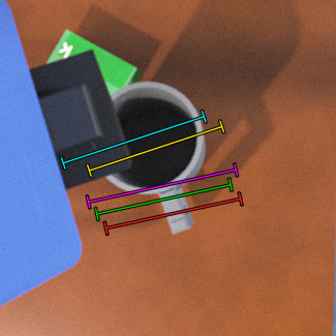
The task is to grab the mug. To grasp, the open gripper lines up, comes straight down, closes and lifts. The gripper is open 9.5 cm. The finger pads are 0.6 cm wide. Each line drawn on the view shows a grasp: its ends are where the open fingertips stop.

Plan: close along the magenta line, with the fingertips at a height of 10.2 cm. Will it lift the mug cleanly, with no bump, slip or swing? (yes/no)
no
